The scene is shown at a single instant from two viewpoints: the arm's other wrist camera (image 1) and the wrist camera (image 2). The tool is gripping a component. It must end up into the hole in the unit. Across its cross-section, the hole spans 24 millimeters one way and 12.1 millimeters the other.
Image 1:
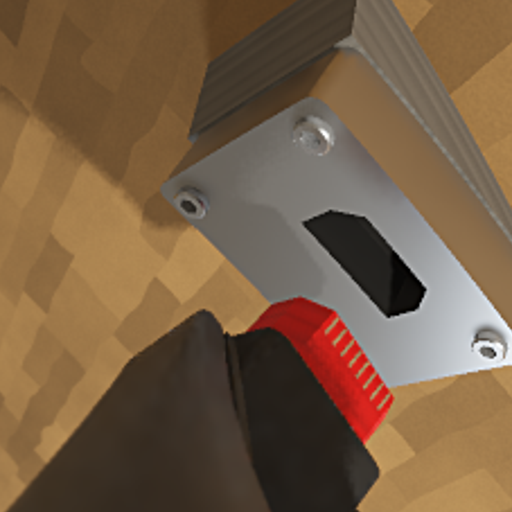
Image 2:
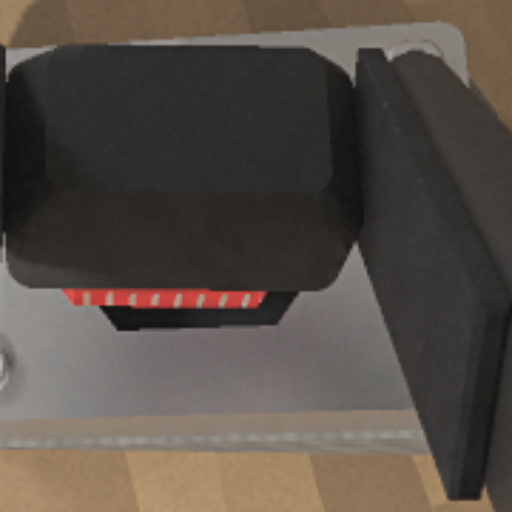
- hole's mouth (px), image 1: x=370, y=263
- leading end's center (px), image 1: x=340, y=358
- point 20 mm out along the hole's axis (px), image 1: x=326, y=351
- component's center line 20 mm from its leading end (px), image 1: x=263, y=449
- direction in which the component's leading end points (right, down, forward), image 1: [0.61, -0.68, 0.39]
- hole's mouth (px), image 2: x=194, y=272
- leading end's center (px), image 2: x=163, y=246
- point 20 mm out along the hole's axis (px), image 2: x=175, y=221
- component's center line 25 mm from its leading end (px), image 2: x=184, y=134
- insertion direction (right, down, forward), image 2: [0.16, 0.34, 0.93]
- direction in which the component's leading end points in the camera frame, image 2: [-0.01, 0.42, 0.91]
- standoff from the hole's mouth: 21 mm
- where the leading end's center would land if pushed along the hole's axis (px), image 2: x=185, y=298
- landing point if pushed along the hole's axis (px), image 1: x=386, y=263
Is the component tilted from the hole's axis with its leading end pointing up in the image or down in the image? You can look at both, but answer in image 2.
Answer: down
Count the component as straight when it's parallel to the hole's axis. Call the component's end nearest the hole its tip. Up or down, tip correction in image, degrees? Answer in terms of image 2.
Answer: Up 5°
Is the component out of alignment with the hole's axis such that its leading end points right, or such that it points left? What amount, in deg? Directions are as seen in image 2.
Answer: left, 10°
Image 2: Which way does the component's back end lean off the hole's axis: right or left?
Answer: right
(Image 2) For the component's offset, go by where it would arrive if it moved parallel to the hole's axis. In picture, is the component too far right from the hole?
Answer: No
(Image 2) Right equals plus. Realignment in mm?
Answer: 1 mm
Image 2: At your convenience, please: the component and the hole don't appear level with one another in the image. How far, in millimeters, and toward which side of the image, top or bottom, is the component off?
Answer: Toward the bottom, 3 mm
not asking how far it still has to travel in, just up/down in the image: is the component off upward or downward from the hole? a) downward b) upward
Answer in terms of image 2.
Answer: a
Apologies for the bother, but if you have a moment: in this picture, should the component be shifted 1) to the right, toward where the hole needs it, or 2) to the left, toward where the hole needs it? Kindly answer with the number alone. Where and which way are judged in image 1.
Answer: 2
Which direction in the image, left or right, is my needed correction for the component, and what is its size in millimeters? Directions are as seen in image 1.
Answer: Left, 2 mm
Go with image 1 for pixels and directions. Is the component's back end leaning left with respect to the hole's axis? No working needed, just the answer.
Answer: yes
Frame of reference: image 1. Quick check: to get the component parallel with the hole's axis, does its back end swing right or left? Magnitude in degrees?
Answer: right, 11°
